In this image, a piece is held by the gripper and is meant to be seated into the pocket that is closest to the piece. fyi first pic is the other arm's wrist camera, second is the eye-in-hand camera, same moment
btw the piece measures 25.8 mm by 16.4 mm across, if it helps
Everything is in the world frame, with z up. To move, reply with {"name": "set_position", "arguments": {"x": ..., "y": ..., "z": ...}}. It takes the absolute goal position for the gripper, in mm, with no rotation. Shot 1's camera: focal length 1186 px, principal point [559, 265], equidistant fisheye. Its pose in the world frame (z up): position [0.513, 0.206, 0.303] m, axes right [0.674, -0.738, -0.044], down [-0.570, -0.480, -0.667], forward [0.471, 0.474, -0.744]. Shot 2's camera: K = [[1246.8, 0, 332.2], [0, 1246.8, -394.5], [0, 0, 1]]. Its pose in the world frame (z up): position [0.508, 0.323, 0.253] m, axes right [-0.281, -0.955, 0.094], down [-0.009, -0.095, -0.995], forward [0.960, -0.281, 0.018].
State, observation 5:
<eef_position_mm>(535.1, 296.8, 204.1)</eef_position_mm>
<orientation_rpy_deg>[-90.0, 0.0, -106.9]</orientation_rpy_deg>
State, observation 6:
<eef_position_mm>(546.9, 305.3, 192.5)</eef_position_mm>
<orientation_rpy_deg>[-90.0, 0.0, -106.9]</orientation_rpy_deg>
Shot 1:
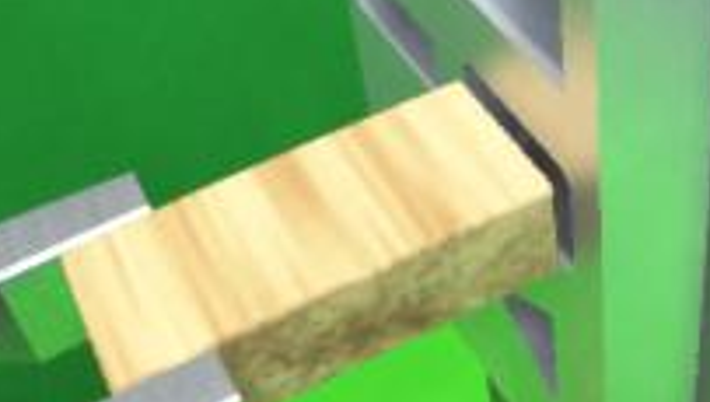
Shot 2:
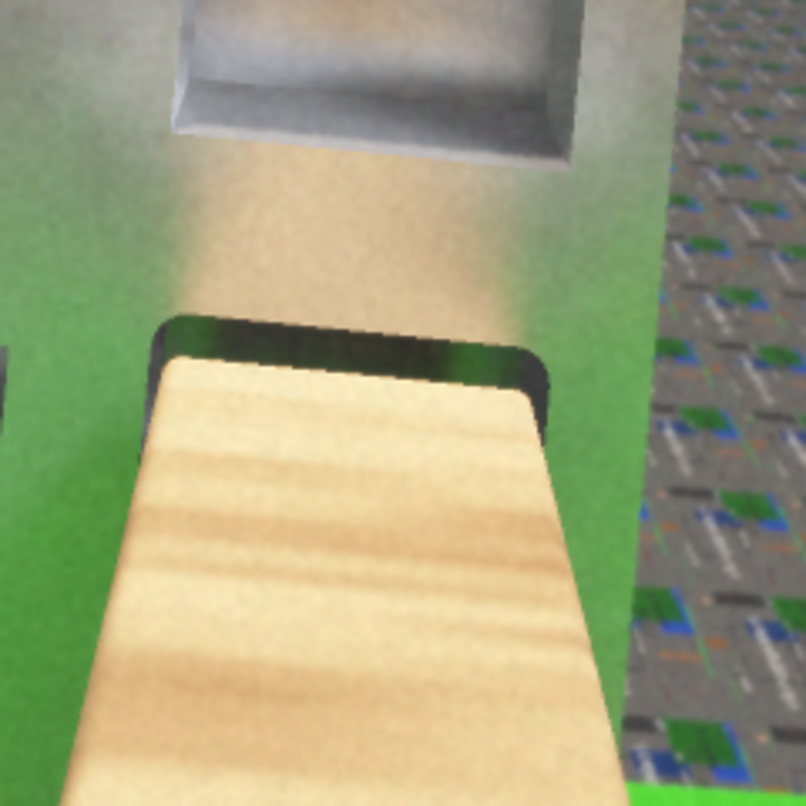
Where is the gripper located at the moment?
(546.9, 305.3, 192.5)

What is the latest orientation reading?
[-90.0, 0.0, -106.9]

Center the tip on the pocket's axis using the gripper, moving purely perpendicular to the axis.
{"name": "set_position", "arguments": {"x": 546.9, "y": 305.1, "z": 193.2}}
